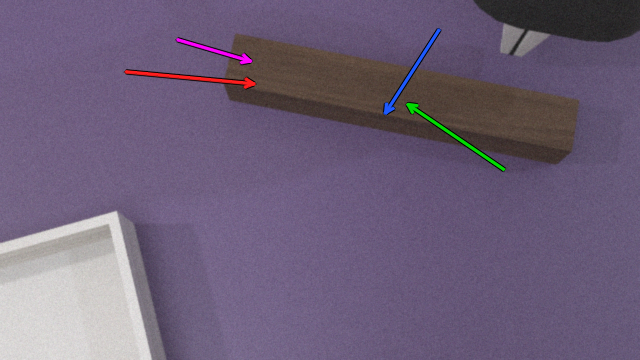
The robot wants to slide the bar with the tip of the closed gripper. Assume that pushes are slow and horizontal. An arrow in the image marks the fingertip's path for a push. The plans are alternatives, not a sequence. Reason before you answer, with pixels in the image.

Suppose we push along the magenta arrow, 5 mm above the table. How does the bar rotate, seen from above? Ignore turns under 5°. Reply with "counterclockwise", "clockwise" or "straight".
Center of mass: (398, 100)
Path: (177, 39) to (250, 61)
The line of the push goes through the center of mass.
That leaves almost no lever to turn it.
Answer: straight

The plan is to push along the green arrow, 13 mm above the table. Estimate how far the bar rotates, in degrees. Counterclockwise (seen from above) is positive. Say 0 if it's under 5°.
Center of mass: (398, 100)
Path: (503, 169) to (408, 104)
The line of the push goes through the center of mass.
The fingertip meets that side 66° from head-on, so it slides along it, and the force ends up right of the center of mass.
That turns it counterclockwise.
Answer: 11
